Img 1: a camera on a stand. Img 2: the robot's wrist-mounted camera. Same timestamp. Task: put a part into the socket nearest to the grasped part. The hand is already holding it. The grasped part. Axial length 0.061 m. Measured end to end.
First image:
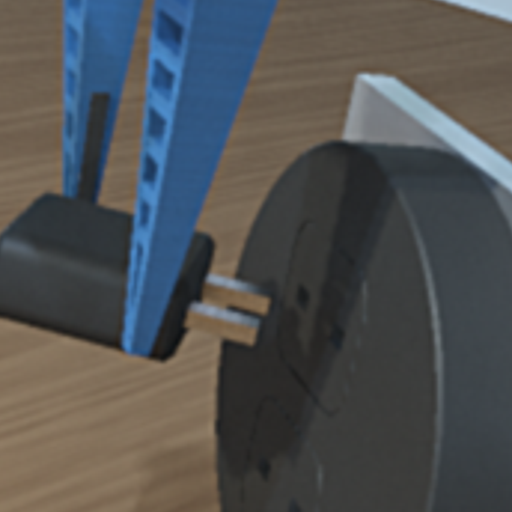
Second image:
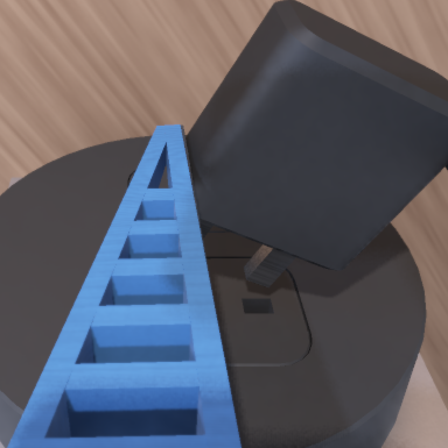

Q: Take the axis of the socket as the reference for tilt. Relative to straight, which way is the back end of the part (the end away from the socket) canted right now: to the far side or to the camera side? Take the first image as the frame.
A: Far side
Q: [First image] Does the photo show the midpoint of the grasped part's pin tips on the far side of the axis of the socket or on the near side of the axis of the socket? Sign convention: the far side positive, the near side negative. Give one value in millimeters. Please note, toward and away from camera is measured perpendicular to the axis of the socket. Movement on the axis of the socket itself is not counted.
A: 0.5
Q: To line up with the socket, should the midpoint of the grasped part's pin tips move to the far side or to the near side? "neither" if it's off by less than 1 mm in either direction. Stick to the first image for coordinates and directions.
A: neither
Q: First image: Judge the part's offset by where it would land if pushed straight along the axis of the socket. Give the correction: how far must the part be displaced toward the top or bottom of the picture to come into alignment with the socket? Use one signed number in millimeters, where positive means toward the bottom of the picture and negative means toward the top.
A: -0.8 mm
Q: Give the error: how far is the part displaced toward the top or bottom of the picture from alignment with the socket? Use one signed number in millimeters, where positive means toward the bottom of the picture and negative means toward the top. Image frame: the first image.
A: +0.8 mm
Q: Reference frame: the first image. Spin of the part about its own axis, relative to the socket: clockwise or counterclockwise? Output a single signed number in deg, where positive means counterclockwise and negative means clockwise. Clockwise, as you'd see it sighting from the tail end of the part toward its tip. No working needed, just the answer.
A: 2
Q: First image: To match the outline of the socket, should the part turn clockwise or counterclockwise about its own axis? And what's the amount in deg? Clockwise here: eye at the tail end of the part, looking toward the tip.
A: Clockwise, 2 deg
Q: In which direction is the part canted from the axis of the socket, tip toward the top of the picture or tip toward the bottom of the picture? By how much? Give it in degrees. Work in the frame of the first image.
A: Down, 12 deg
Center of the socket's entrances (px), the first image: (319, 316)
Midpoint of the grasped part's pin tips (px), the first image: (265, 317)
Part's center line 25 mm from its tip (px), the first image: (160, 289)
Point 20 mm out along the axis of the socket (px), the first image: (237, 312)
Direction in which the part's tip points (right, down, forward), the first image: [0.95, 0.27, -0.12]
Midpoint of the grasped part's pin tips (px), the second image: (215, 264)
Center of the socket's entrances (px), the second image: (212, 306)
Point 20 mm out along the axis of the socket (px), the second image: (216, 244)
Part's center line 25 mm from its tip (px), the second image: (275, 190)
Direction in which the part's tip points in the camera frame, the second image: [-0.44, 0.74, 0.50]
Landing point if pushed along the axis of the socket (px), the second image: (212, 303)
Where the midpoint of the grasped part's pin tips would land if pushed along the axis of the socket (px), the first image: (318, 320)
